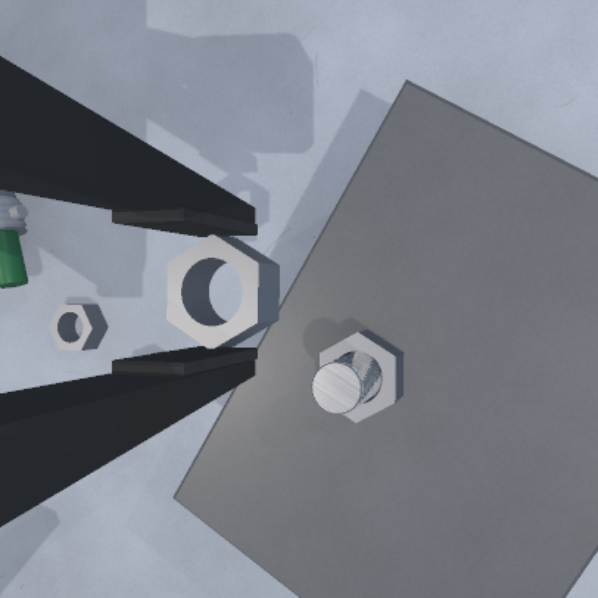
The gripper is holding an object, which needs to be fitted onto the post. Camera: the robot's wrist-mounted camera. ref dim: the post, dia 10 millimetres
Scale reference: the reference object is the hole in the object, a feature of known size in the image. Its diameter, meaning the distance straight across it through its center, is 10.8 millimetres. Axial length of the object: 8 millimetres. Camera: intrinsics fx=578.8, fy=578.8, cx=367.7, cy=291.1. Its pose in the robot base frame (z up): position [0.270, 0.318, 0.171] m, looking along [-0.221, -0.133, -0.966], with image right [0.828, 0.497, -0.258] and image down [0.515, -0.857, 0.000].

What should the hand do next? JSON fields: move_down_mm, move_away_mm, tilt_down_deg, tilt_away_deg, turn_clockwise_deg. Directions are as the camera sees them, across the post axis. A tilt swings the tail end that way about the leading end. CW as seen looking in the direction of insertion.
{"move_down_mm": 20.2, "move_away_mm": -10.9, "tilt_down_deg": 0, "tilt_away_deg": 0, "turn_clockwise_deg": 0}
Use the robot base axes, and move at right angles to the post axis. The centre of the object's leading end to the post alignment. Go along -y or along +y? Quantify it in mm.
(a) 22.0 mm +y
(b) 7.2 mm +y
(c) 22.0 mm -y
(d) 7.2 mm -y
d
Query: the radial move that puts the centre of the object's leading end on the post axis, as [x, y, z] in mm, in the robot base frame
[21.8, -7.2, 0.0]
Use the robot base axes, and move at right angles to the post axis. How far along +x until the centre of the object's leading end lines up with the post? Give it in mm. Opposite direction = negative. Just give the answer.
21.8
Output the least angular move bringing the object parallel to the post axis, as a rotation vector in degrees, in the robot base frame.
[0, 0, 0]
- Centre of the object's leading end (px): (237, 292)
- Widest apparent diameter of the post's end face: 54 px
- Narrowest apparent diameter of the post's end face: 50 px
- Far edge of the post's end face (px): (311, 392)
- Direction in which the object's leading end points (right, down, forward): [0.26, 0.00, 0.97]
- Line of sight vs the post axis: 20°
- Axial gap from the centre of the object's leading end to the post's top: 8.9 mm
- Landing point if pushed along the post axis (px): (259, 291)
